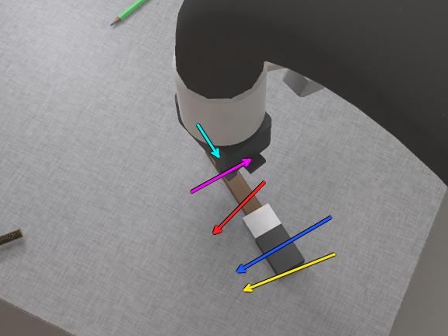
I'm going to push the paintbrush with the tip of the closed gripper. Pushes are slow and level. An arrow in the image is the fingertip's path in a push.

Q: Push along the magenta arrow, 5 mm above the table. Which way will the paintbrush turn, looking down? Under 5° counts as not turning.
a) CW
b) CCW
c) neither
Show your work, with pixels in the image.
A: The push goes from (191, 191) to (249, 159).
In the image, it goes mostly right.
The center of mass is at (254, 211).
The push's line passes above the center of mass.
Pushing right, above the center of mass, turns it clockwise.
Answer: a
